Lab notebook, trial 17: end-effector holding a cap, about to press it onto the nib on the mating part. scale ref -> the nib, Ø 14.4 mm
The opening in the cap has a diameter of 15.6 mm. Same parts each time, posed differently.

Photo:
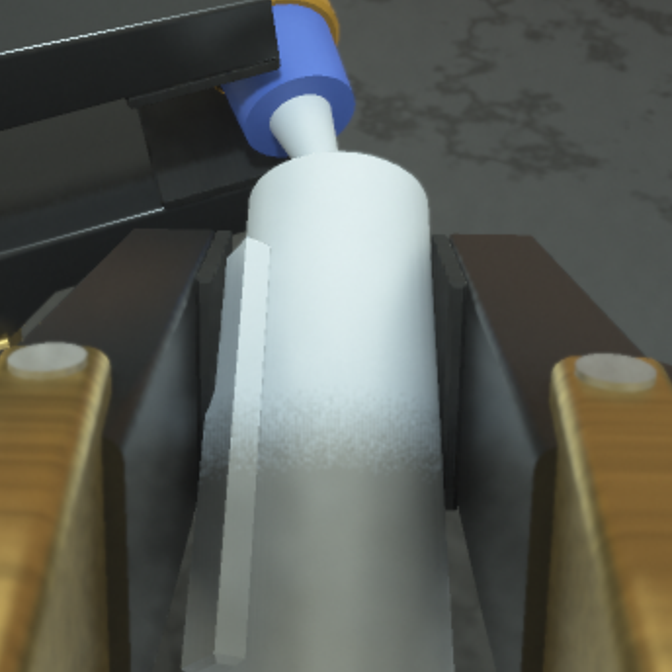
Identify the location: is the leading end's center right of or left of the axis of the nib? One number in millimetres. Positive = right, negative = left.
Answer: 0.0

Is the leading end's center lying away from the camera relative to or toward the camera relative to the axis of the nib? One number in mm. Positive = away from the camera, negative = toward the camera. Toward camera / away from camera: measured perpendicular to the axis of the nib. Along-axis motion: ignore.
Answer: 0.0

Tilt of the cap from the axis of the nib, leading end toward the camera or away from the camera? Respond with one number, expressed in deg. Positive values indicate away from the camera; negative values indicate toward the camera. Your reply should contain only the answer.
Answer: 6

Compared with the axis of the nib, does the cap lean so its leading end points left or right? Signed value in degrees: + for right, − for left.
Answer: 19

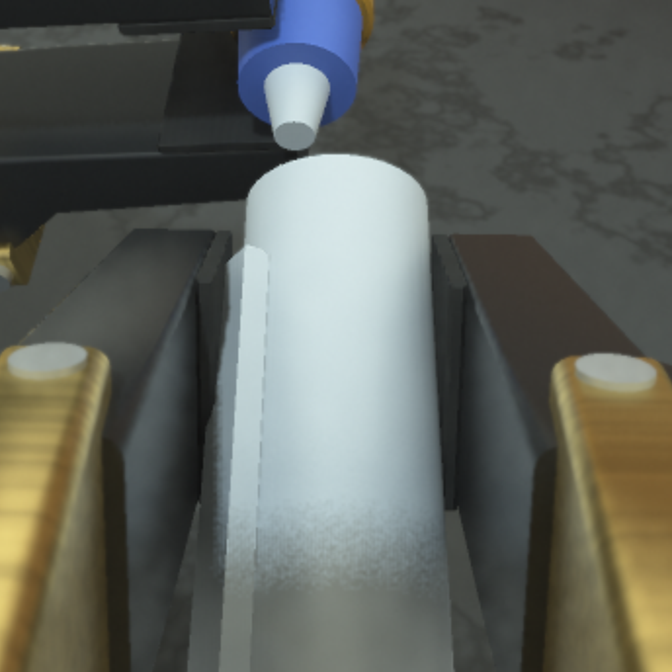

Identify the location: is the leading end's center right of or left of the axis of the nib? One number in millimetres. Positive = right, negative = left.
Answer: 4.6

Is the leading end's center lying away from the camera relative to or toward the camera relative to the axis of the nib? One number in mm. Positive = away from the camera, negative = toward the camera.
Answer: 4.1

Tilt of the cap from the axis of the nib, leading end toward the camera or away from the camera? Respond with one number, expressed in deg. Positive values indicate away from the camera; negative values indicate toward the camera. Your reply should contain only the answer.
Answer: -6

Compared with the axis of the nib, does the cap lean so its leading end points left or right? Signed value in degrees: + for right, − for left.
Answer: -1

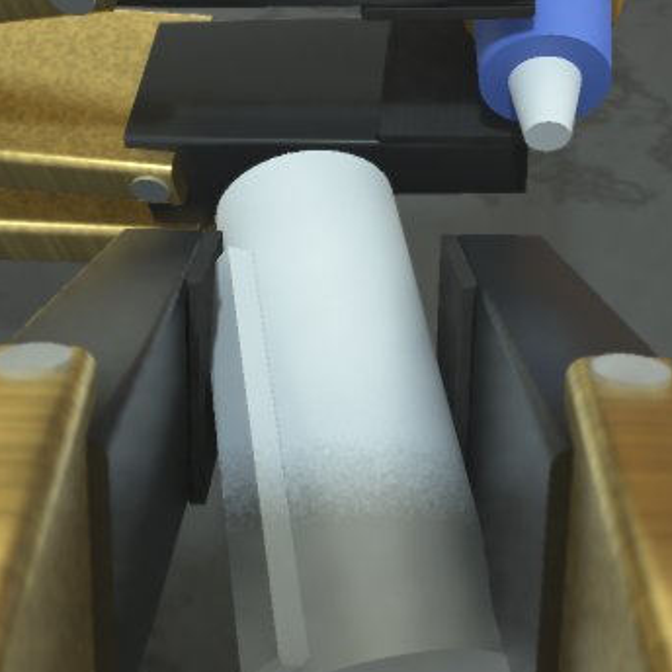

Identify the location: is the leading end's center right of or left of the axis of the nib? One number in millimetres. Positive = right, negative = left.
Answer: -23.9

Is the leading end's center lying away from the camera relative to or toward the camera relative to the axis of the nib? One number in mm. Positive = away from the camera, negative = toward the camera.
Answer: 10.3

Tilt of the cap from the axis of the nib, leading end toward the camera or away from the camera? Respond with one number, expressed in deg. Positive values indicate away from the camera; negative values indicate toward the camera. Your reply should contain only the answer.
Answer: 2

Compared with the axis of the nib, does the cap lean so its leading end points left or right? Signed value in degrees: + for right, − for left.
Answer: -14

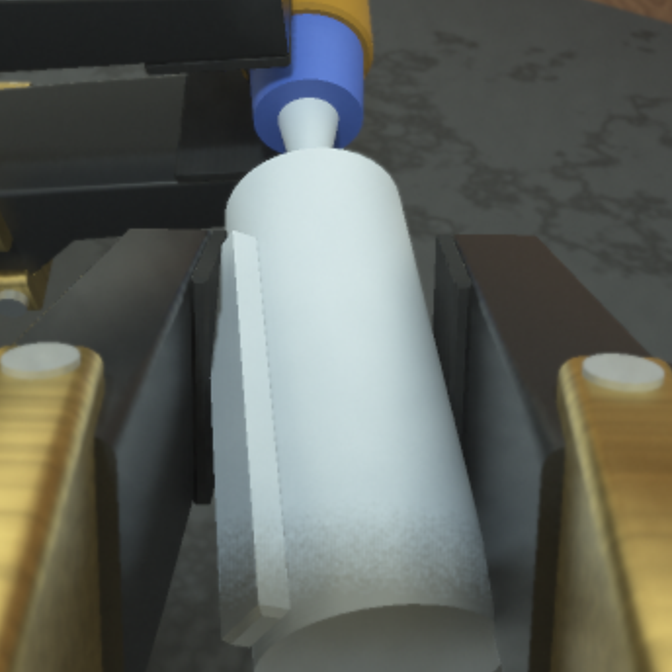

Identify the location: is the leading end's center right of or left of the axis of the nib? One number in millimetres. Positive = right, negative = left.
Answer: 0.1

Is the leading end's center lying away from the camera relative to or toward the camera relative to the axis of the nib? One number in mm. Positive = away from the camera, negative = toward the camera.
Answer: -2.1

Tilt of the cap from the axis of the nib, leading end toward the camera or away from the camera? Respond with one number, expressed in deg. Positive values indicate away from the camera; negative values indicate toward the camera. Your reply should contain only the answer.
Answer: 5

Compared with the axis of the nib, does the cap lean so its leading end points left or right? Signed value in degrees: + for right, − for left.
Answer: -4

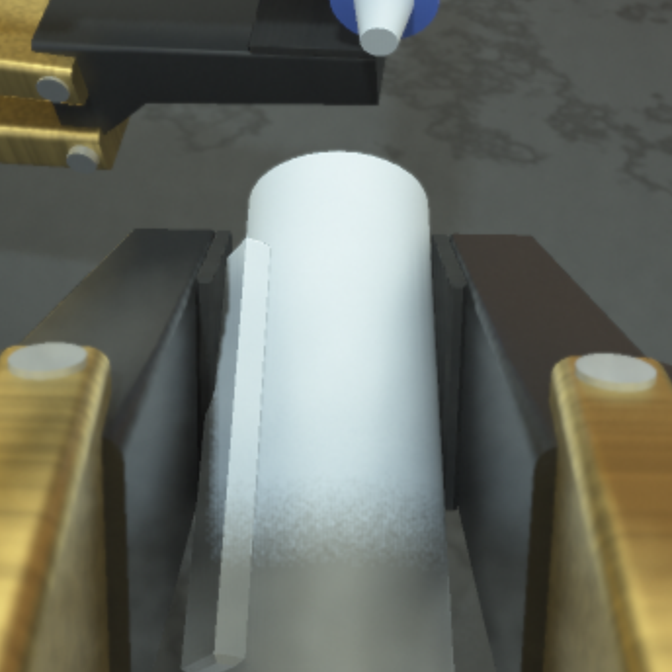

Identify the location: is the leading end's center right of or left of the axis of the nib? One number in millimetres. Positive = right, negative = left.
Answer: -2.2

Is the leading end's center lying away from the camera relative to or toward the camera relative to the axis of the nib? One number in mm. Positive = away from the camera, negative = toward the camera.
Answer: 4.2

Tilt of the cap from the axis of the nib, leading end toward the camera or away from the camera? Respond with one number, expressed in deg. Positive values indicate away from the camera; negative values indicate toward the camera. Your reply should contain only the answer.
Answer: 0

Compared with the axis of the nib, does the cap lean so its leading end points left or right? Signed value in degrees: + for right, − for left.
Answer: -5

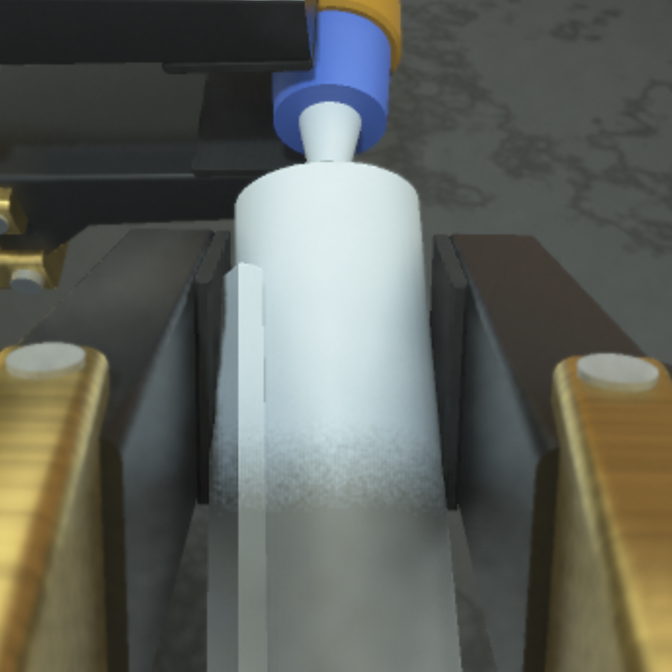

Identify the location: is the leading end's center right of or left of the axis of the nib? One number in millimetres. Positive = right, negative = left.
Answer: -0.2

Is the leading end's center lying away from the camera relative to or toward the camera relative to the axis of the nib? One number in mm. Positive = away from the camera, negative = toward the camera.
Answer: -4.6

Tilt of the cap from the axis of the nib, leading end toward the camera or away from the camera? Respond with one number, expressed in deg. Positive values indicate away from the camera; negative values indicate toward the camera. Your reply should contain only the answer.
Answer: -10

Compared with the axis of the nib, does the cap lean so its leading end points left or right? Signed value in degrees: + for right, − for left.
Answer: -3

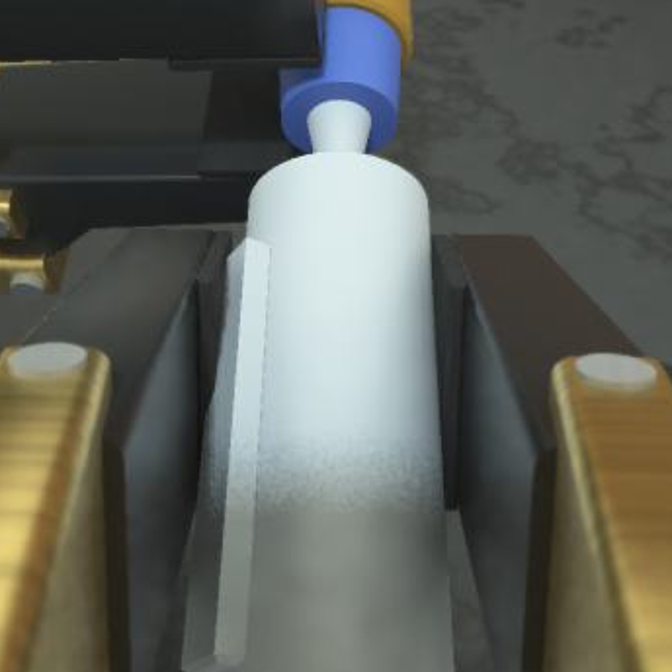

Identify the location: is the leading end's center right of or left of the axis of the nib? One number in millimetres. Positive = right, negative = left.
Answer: 0.0

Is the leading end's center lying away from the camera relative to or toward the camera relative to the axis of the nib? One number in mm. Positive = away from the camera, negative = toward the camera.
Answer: 0.0

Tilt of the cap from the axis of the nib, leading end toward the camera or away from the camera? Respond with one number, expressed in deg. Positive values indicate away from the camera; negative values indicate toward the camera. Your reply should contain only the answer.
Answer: 0

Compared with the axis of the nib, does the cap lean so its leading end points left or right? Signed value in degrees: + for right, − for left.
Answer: 0

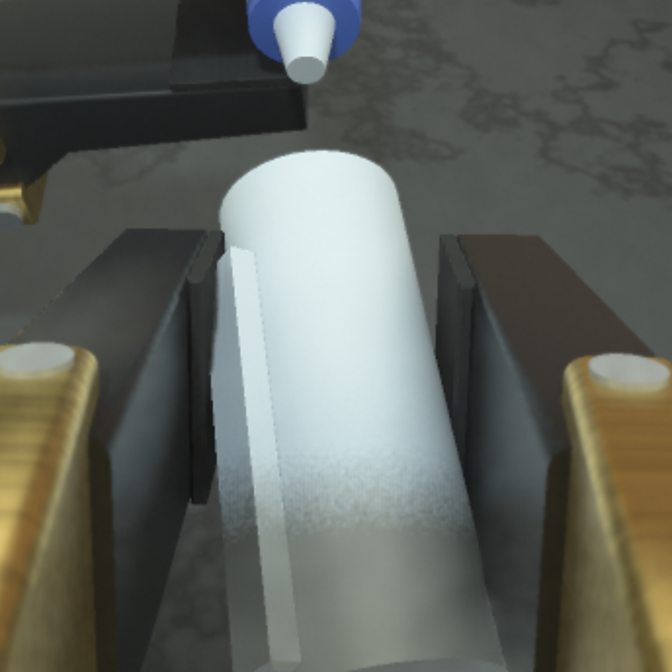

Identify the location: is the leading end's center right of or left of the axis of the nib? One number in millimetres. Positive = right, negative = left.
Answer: -0.2

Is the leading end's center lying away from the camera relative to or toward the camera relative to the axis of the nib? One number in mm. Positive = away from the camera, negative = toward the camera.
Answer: 3.6

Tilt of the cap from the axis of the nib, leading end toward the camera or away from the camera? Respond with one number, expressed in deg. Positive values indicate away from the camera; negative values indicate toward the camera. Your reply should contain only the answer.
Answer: 1

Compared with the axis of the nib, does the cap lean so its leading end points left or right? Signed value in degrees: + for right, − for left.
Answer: -6
